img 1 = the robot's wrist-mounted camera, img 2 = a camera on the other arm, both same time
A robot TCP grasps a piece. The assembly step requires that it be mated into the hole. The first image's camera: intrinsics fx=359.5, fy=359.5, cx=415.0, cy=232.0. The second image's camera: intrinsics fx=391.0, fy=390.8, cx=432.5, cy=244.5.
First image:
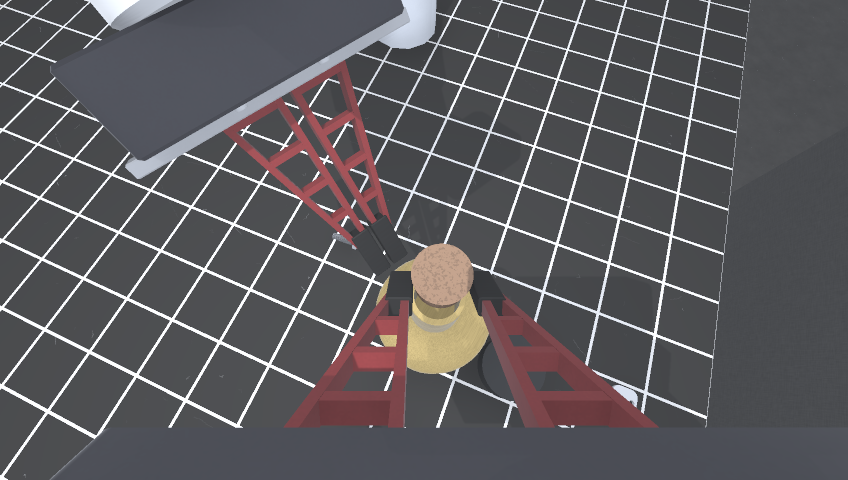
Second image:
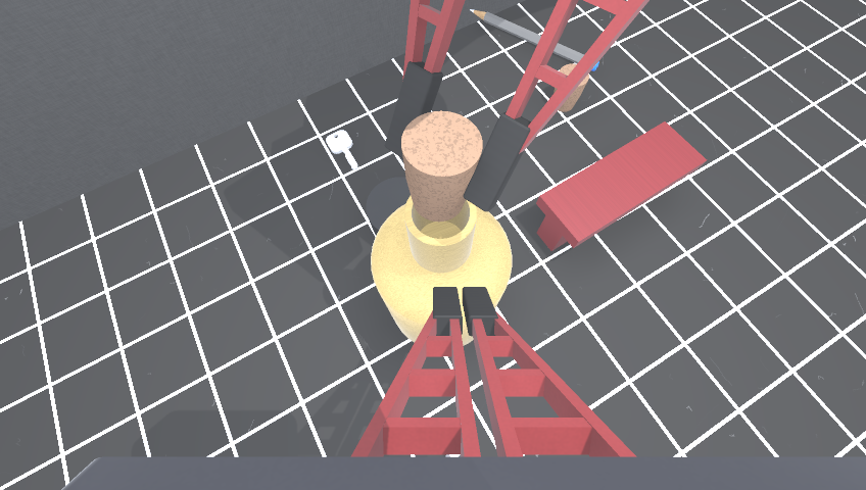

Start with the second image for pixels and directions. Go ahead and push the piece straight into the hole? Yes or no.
No. Swing the piece's top 3 degrees left and 2 degrees towards the camera, pivoting on its lower end. Move the piece 0.8 mm right and 1.0 mm away from the camera. Then push it straight in.
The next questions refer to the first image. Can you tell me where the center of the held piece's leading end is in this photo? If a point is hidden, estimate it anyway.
[438, 287]
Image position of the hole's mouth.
[437, 295]
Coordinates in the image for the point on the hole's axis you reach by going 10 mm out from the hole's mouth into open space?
[438, 291]
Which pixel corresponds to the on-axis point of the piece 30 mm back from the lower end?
[441, 274]
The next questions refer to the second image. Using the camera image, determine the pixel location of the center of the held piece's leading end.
[438, 199]
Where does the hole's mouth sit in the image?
[440, 211]
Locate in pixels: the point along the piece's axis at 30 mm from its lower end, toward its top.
[441, 147]
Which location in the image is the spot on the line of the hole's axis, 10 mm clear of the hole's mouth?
[440, 199]
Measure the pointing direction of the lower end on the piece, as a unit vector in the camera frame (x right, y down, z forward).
[-0.02, 0.41, 0.91]
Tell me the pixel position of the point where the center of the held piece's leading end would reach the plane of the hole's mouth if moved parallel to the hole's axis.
[438, 214]
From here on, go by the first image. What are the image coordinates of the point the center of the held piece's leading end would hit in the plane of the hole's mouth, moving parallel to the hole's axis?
[437, 292]
